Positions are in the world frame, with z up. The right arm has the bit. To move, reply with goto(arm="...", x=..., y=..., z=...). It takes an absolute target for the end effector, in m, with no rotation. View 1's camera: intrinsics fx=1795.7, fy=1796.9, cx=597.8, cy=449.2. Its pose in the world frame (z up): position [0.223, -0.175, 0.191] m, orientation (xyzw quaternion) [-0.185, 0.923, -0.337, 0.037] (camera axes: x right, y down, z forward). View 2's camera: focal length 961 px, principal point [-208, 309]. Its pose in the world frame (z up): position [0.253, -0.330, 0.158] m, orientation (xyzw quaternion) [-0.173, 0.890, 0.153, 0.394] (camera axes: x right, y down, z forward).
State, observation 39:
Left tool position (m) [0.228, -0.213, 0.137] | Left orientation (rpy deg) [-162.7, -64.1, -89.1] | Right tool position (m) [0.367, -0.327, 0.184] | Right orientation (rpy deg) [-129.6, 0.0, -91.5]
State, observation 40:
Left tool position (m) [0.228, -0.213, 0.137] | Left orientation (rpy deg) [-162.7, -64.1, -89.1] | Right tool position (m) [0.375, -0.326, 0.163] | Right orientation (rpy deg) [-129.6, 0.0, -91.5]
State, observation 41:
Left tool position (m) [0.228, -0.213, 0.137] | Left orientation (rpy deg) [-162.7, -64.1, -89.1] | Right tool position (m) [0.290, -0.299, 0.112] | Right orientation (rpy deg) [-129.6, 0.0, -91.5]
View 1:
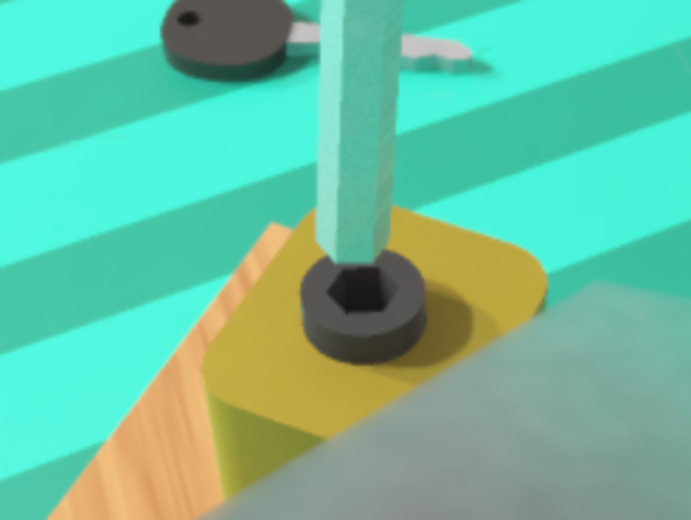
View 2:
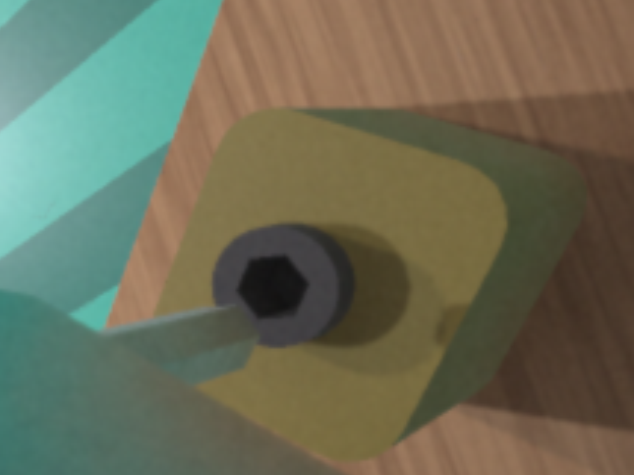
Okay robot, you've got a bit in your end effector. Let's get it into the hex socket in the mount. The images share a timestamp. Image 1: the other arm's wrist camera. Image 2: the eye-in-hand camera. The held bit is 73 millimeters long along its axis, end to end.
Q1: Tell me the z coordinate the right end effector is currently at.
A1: 0.112

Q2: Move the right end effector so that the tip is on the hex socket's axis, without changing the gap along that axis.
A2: goto(arm="right", x=0.291, y=-0.303, z=0.112)
